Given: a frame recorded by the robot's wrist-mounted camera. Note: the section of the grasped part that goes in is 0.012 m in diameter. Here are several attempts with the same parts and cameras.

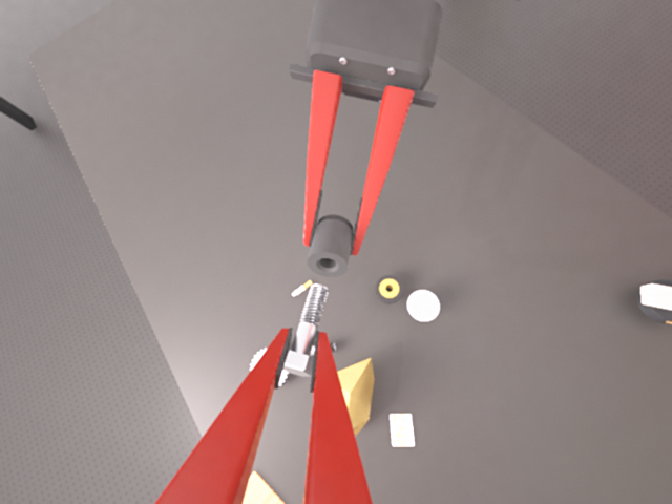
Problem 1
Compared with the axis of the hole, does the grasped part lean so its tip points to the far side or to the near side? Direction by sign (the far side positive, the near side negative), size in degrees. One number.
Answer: -6
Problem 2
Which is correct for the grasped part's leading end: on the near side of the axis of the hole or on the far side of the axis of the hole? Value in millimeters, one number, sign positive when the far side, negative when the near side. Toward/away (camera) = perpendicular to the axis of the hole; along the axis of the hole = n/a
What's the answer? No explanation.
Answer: -4.0
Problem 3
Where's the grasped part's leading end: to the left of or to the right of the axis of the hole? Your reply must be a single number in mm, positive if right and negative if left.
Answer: -1.7
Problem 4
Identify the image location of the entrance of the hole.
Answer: (327, 265)
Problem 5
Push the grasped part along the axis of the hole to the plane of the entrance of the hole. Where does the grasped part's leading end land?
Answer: (325, 261)
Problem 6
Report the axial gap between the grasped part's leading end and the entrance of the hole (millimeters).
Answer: 22.2

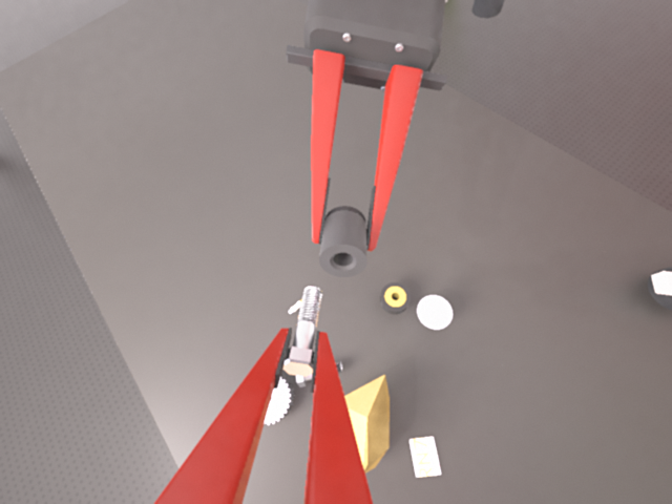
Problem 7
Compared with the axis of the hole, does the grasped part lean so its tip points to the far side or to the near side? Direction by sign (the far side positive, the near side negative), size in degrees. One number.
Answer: 0
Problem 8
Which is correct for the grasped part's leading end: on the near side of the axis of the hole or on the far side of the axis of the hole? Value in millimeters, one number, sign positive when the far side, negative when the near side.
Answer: 27.4
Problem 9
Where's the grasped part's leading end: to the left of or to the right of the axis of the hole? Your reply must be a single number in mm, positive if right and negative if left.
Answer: -16.9
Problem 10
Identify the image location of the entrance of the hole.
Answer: (343, 261)
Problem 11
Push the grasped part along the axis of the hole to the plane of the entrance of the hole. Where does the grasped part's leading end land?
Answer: (313, 286)
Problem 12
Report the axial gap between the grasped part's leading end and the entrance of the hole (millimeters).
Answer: 3.8

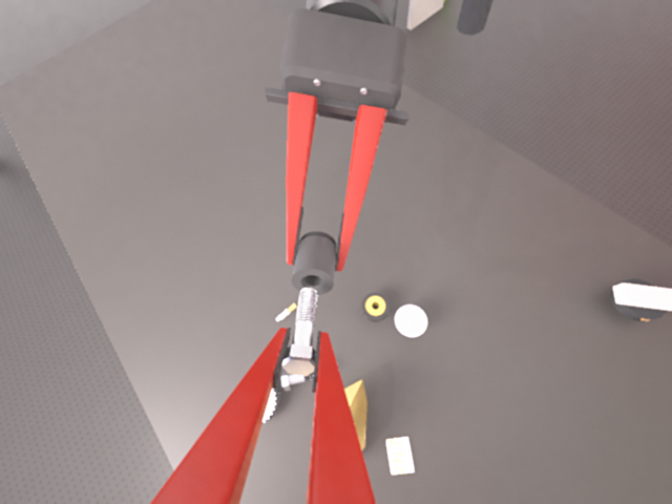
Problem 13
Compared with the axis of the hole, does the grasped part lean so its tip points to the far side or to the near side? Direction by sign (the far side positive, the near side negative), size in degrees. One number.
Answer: 4
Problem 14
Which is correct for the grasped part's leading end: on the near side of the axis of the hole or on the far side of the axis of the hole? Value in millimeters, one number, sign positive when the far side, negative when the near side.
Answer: 1.6
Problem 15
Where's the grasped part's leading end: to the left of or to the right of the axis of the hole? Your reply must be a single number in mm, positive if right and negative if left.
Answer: -1.4
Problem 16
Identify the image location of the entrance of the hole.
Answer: (312, 282)
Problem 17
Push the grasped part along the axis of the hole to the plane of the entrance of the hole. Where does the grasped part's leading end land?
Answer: (310, 283)
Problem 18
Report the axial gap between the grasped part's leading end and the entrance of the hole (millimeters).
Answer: 7.9

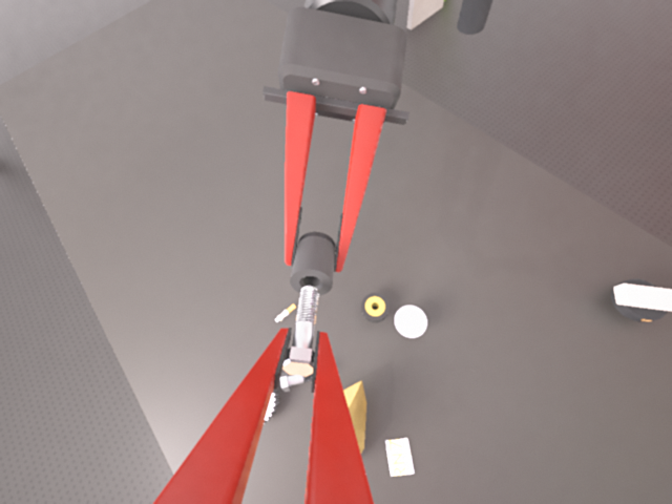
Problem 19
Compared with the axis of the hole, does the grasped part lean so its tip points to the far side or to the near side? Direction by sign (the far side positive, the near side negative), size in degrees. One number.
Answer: 0
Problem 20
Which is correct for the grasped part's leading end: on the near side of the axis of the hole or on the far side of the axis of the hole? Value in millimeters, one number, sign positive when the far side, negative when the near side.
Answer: 0.0
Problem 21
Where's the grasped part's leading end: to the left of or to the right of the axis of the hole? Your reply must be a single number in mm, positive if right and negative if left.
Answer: 0.0
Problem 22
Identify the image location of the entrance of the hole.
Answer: (311, 283)
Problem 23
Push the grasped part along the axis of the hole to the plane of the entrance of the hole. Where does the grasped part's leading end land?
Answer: (311, 283)
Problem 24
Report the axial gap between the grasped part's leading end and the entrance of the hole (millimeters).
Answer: 6.5

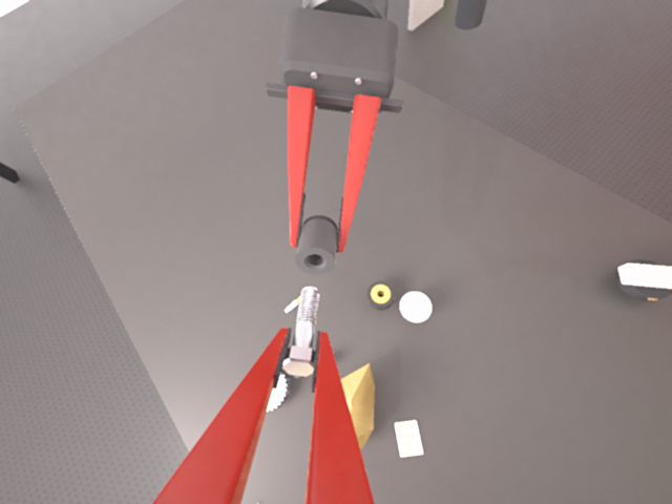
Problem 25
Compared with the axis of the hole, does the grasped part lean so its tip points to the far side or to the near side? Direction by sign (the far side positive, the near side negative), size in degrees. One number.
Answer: 1
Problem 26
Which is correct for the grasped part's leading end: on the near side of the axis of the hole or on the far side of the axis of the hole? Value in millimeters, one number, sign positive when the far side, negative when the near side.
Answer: 1.7
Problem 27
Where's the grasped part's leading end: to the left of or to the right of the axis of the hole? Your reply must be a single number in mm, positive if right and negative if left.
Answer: -0.1
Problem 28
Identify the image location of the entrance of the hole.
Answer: (315, 262)
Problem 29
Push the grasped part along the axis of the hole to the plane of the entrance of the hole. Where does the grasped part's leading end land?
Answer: (314, 263)
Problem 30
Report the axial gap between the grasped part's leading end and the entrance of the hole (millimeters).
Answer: 26.0

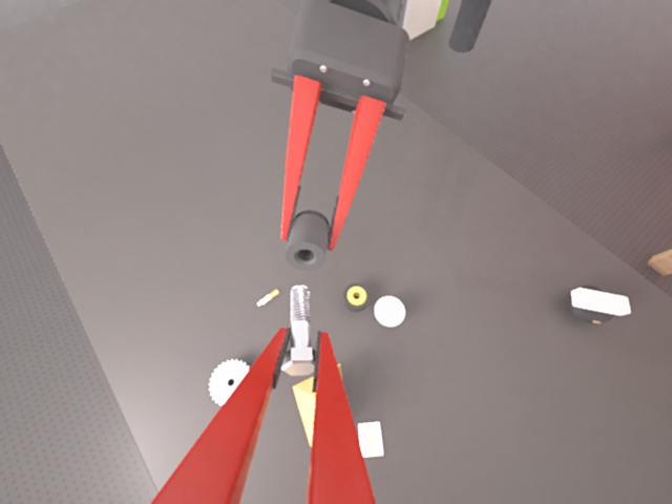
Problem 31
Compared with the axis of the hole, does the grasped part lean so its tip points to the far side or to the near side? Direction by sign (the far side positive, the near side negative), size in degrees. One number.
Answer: -1
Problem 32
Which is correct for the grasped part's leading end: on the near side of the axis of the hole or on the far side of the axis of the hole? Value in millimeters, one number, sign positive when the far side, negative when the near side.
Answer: 4.8
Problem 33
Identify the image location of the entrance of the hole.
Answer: (305, 257)
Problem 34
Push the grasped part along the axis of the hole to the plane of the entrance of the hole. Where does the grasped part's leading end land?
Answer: (305, 261)
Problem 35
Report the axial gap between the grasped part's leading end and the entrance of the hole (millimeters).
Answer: 26.0

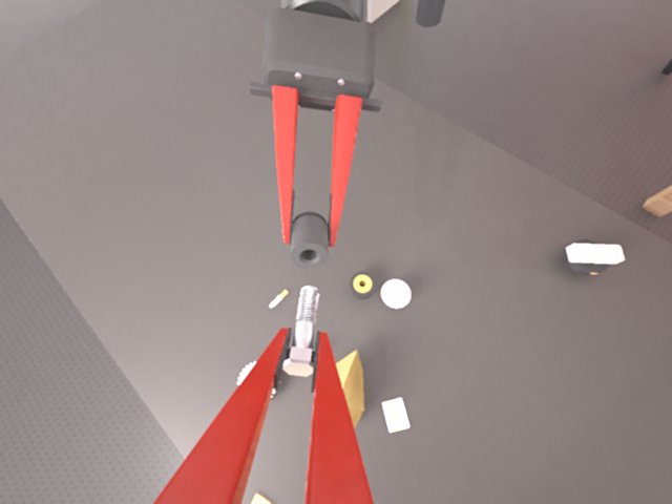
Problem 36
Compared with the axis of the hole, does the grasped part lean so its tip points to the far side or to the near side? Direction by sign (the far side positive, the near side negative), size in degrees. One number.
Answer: 0
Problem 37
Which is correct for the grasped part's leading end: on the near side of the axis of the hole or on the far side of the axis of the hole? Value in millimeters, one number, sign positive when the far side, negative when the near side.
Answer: -4.9
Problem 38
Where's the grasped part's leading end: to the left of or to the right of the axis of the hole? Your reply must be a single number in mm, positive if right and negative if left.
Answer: 0.6
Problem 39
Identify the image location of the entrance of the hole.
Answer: (309, 256)
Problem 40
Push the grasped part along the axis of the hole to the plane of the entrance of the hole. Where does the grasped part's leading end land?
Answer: (310, 252)
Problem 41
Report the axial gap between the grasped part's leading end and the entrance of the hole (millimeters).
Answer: 35.9

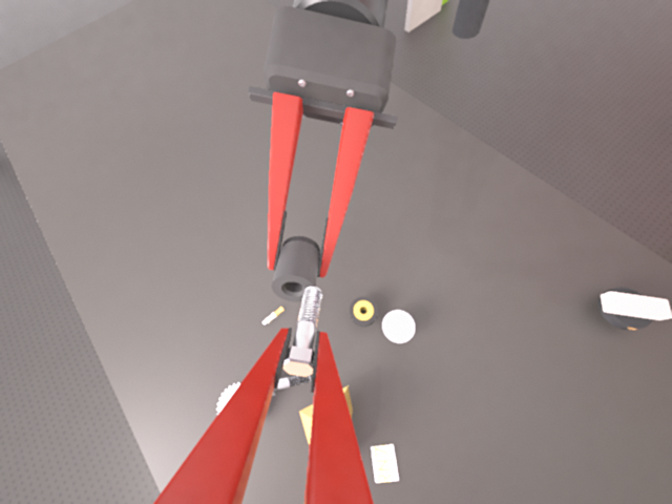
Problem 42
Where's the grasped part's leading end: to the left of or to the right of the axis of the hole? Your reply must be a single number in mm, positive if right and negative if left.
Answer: 13.4
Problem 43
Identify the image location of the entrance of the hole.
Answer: (293, 289)
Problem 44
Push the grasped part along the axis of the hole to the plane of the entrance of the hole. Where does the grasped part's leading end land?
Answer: (313, 291)
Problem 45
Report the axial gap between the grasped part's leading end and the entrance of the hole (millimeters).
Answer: 0.4
